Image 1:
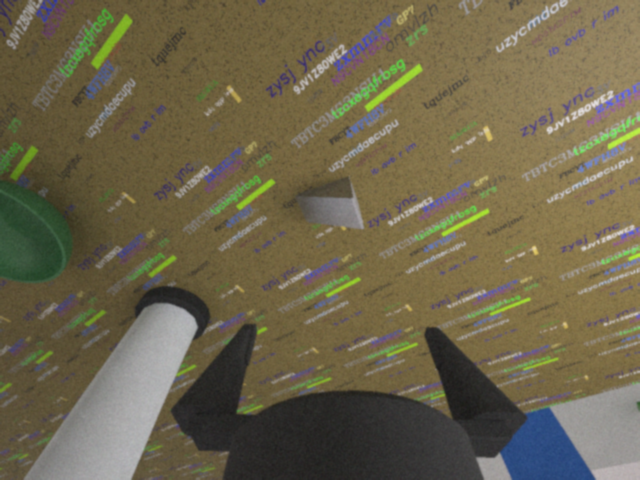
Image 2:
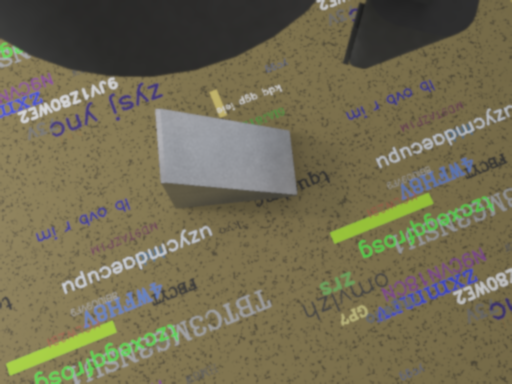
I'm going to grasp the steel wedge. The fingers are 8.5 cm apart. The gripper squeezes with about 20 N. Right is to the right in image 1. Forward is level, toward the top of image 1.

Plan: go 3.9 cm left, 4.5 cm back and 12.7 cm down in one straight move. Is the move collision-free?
Yes.
